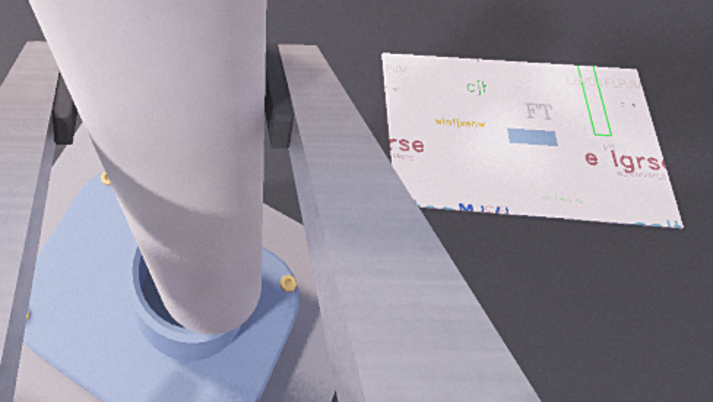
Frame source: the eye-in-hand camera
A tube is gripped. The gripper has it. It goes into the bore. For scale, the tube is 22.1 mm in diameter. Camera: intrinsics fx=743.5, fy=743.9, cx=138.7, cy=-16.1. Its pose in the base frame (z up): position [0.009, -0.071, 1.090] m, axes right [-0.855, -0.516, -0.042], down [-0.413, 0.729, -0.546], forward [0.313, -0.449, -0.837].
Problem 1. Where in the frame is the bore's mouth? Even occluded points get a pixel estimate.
(190, 270)
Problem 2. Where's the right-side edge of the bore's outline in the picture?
(242, 270)
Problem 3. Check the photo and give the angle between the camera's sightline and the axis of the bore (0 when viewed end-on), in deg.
12°
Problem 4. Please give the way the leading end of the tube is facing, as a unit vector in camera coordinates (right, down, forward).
[0.13, 0.58, 0.81]
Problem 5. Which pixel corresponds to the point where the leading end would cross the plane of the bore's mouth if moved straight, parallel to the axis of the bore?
(207, 289)
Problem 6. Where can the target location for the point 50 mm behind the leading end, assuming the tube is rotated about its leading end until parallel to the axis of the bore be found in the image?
(221, 211)
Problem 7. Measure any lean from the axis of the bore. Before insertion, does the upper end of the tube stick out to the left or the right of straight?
left
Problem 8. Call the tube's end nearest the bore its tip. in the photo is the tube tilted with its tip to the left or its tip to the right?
right
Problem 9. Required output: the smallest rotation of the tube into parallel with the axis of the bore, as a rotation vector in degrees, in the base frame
[1, -5, 0]
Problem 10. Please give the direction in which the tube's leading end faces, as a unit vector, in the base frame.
[-0.10, -0.01, -1.00]
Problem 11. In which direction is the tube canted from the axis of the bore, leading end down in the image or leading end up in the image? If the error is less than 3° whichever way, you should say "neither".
neither
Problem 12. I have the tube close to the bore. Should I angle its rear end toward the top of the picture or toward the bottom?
Bottom
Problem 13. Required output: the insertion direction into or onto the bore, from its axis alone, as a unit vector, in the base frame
[0.00, 0.00, -1.00]
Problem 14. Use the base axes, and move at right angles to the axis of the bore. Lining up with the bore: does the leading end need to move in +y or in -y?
-y
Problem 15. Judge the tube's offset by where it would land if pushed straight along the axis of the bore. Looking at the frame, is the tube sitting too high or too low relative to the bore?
Too low
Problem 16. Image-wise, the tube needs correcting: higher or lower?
Higher
